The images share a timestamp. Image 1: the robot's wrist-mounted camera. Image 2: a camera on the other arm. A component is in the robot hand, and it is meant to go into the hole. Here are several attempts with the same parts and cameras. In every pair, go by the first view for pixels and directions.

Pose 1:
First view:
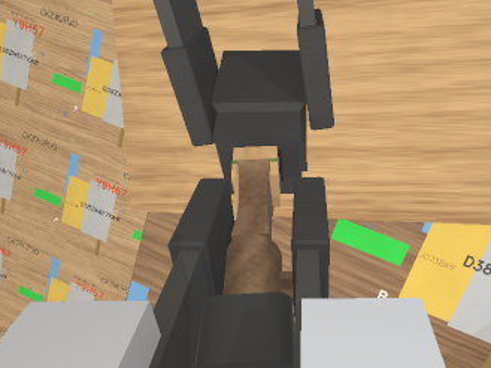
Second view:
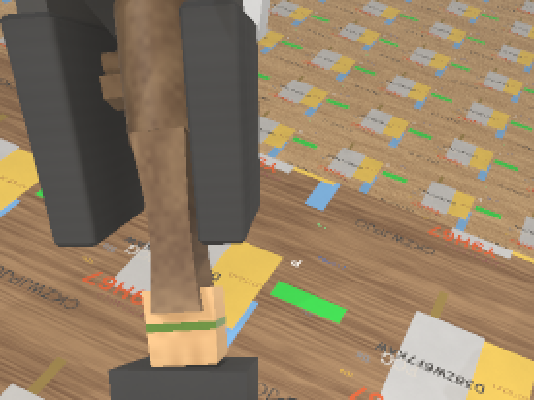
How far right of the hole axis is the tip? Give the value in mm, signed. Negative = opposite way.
-1
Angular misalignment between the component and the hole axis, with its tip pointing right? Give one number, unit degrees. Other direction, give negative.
-2
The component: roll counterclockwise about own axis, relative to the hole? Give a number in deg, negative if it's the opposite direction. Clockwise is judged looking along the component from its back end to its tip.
0
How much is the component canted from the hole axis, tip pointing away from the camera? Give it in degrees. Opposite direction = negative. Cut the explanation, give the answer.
3
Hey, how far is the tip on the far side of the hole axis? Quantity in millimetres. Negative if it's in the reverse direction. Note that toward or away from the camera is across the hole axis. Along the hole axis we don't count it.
-2
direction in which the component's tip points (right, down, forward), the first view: [-0.06, -0.78, 0.62]

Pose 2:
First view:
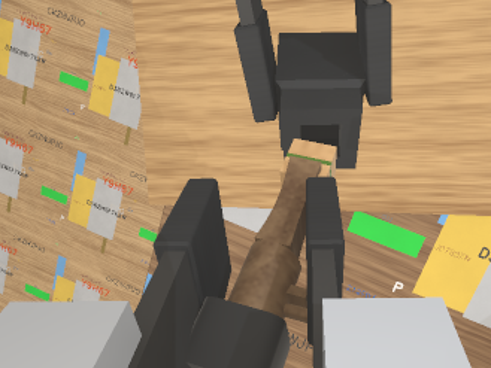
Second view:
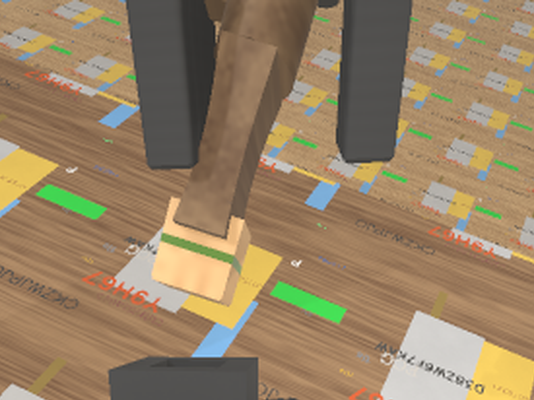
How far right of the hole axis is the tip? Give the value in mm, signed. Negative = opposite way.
-1
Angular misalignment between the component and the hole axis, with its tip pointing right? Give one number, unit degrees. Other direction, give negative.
17
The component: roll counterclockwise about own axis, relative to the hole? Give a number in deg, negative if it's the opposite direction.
0
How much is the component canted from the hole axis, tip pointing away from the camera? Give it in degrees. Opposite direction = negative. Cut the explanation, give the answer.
-4
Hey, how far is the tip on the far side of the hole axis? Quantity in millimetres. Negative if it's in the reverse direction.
-4
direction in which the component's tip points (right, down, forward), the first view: [0.29, -0.82, 0.49]

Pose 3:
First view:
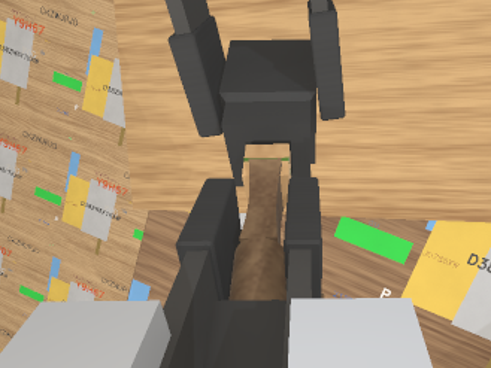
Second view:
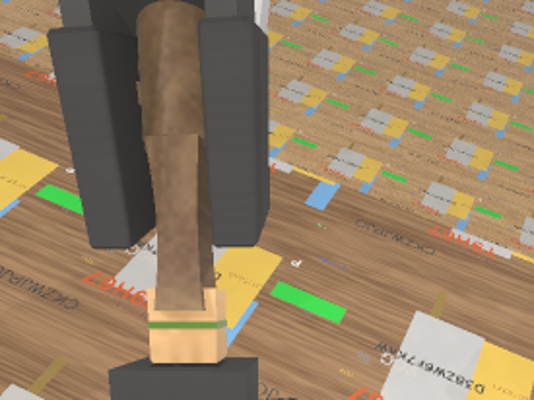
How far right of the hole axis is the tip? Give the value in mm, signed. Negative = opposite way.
0
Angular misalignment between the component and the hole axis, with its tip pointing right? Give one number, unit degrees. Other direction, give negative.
0
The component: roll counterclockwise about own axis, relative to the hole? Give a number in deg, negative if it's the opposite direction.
0
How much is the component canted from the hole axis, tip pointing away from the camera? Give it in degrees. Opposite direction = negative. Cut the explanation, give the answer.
0
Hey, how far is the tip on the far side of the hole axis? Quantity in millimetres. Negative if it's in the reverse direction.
0
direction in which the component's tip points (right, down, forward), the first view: [-0.01, -0.81, 0.59]
